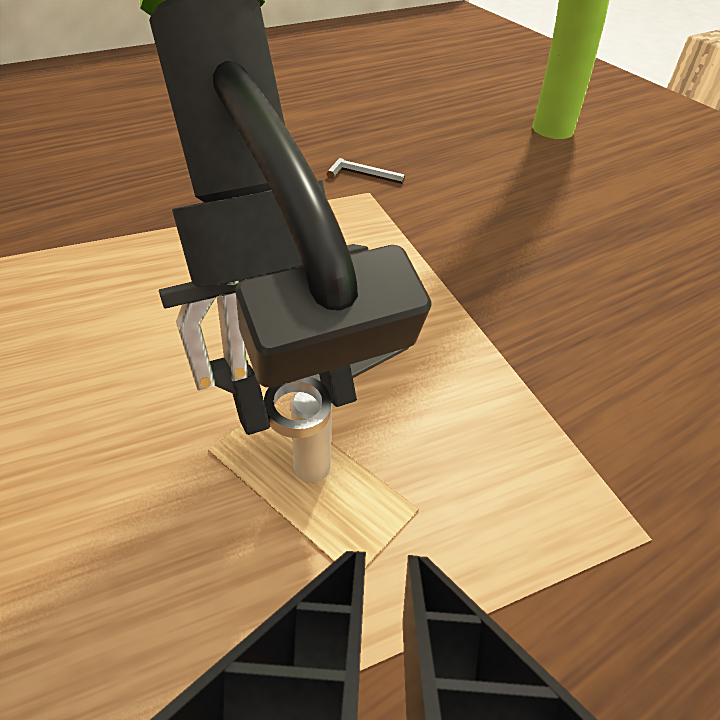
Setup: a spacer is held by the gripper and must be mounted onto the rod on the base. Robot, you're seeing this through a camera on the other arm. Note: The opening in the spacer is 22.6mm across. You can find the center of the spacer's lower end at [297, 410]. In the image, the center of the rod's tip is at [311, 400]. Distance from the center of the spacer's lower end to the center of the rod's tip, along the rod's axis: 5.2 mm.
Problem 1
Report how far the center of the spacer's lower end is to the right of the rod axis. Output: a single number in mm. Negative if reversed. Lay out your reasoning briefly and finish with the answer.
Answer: Bottom at [297, 410], rod at [311, 400]
Gap along the axis ≈ 5.2 mm
Pushed straight on, it lands at [297, 417]
Its miss has a component of 14.2 px to the left
Scale that way ≈ 2.04 px/mm
Offset = 14.2 / 2.04 = 7.0 mm
=> -7.0
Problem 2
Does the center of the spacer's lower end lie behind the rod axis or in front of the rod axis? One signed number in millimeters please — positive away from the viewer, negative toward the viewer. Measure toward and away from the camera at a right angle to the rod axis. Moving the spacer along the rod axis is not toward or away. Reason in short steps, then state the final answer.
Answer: Bottom at [297, 410], rod at [311, 400]
Gap along the axis ≈ 5.2 mm
Pushed straight on, it lands at [297, 417]
Its miss has a component of 16.0 px toward the viewer
Scale that way ≈ 1.58 px/mm
Offset = 16.0 / 1.58 = 10.1 mm
=> -10.1
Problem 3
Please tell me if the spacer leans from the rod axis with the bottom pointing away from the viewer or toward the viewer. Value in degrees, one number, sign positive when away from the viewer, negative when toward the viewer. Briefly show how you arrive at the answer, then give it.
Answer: If it were straight, the spacer would be seen about 39° from end-on
It's seen about 36° from end-on
Its tail end leans 39 - 36 = 3° toward the viewer, so its bottom points away from the viewer
=> +3
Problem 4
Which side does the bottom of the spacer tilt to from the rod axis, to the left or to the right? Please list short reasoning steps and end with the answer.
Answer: Bottom at [297, 410]
10 mm back along its center line: [298, 398]
If it were straight, that would be at [296, 397]
The difference has a component of 1.3 px to the right
At about 2.16 px/mm, that's 1.3 / 2.16 = 0.6 mm
Its tail end leans asin(0.6 / 10) = 3° that way, so its bottom points to the left
=> left
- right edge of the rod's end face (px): [329, 400]
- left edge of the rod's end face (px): [293, 401]
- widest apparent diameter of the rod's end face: 35 px
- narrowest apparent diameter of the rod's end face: 27 px
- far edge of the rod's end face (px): [311, 387]
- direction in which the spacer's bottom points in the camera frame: [-0.12, 0.65, 0.75]
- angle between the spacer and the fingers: 35°
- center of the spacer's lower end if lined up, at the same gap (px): [311, 394]
